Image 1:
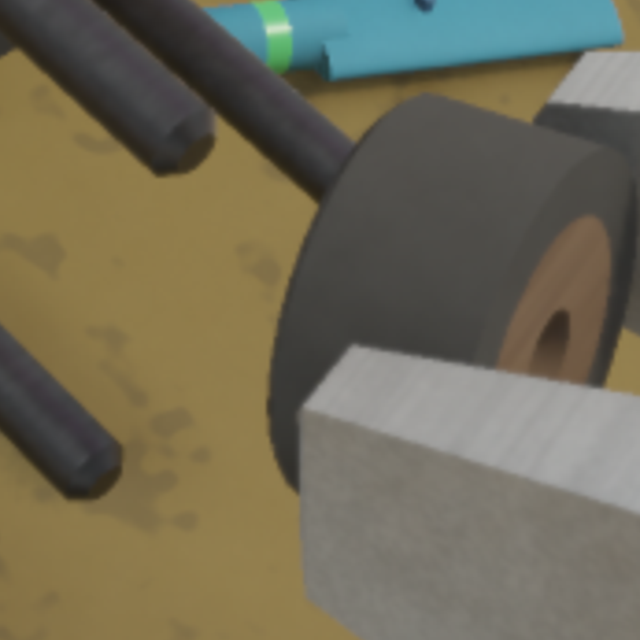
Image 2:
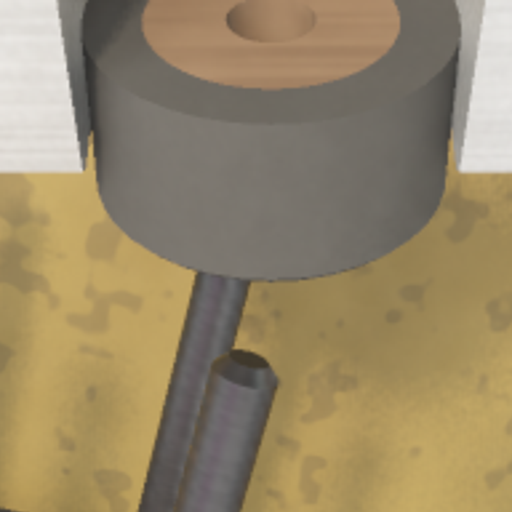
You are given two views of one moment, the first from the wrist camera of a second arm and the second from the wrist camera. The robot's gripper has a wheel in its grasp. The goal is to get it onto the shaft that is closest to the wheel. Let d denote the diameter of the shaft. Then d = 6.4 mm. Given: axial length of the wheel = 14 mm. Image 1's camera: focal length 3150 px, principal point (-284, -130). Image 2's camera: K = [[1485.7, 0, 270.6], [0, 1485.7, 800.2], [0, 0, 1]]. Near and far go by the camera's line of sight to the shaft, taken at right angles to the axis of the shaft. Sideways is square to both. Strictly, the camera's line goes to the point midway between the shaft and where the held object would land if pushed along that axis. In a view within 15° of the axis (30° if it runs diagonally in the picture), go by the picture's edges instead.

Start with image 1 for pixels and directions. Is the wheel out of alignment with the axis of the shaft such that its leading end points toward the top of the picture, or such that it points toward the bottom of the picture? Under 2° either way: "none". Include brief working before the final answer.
Leading end at (363, 292)
10 mm back along its center line: (497, 339)
If it were straight, that would be at (469, 388)
The difference has a component of 54.9 px toward the top of the picture
At about 14.78 px/mm, that's 54.9 / 14.78 = 3.7 mm
Its rear end leans asin(3.7 / 10) = 22° that way, so its leading end points toward the bottom of the picture
Final answer: Down

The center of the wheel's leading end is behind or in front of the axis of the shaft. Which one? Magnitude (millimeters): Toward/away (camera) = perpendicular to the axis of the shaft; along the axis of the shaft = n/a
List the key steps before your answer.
Image 1: leading end at (363, 292), shaft at (196, 154)
Image 2: leading end at (271, 181), shaft at (249, 359)
Let g be the gap along the axis, d the offset away from image 1's camera, and s the offset downward in image 1
s ≈ -0.7 mm
In image 1 it looks 14.8 mm out along the axis: 0.92 g + 0.39 d = 14.8
In image 2 it looks -2.2 mm across the axis (right is positive): -0.71 d + 0.7 s = -2.2
Solving: g = 15.1 mm, d = 2.4 mm
Final answer: Behind, 2.4 mm
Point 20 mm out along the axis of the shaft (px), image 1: (399, 339)
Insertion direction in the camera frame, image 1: [-0.61, -0.58, 0.54]
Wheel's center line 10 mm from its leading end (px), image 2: (271, 65)
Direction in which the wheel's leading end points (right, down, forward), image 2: [0.00, 0.58, 0.82]
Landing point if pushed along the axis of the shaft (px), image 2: (226, 347)
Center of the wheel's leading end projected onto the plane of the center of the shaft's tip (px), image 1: (213, 155)
